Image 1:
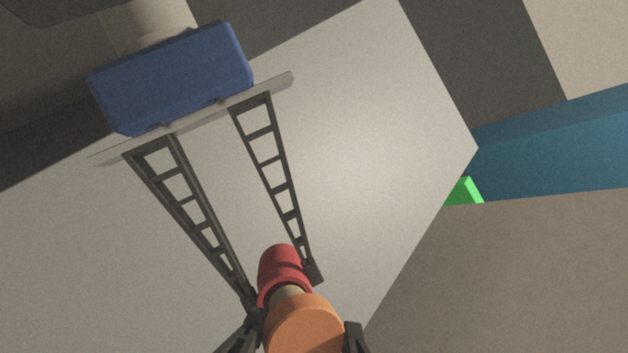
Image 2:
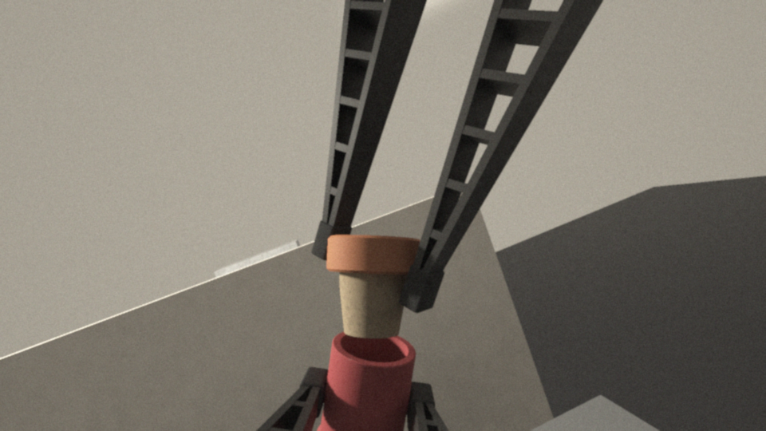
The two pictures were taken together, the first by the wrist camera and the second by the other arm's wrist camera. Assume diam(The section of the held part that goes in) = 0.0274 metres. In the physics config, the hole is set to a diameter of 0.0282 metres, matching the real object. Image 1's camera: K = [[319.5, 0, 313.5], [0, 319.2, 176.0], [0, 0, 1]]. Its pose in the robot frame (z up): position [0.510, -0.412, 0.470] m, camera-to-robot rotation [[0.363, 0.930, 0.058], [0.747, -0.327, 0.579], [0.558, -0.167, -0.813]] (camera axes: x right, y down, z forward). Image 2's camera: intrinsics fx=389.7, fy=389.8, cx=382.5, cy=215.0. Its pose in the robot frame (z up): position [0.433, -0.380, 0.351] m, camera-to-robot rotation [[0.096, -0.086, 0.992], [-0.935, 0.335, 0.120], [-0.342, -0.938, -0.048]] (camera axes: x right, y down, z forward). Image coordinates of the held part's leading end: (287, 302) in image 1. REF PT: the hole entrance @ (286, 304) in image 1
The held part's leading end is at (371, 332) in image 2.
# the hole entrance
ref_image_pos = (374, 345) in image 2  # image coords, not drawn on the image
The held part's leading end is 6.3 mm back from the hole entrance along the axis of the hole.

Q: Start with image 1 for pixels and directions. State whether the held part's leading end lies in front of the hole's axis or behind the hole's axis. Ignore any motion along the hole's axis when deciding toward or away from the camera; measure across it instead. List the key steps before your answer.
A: Image 1: leading end at (287, 302), hole at (286, 304)
Image 2: leading end at (371, 332), hole at (374, 345)
Let g be the gap along the axis, d the offset away from image 1's camera, and s the offset to the right in image 1
s ≈ 0.9 mm
In image 1 it looks -0.7 mm out along the axis: 0.38 g + 0.92 d - 0.01 s = -0.7
In image 2 it looks 4.6 mm out along the axis: 0.91 g + 0.39 d + 0.12 s = 4.6
Solving: g = 6.4 mm, d = -3.4 mm
=> In front
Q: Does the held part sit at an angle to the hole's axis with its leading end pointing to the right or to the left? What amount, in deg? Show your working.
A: Leading end at (287, 302)
30 mm back along its center line: (302, 335)
If it were straight, that would be at (291, 328)
The difference has a component of 10.7 px to the right
At about 2.1 px/mm, that's 10.7 / 2.1 = 5.1 mm
Its tail end leans asin(5.1 / 30) = 10° that way, so its leading end points to the left
=> Left, 10°
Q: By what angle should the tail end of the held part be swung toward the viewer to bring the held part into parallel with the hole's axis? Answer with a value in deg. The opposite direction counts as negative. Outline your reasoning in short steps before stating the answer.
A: Leading end at (287, 302)
30 mm back along its center line: (302, 335)
If it were straight, that would be at (291, 328)
The difference has a component of 10.2 px away from the viewer
At about 2.05 px/mm, that's 10.2 / 2.05 = 5.0 mm
Its tail end leans asin(5.0 / 30) = 10° that way, so its leading end points toward the viewer
=> 10
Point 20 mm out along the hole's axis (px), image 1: (288, 319)
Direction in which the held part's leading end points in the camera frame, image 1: [-0.32, -0.15, 0.94]
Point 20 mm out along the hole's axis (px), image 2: (381, 298)
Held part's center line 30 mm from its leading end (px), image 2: (374, 257)
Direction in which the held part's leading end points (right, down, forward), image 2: [-0.04, 0.99, -0.11]
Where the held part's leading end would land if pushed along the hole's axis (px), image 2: (369, 347)
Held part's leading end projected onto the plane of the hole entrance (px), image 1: (287, 298)
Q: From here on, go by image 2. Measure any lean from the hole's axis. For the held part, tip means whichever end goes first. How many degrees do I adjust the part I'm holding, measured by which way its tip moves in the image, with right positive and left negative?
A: -6°
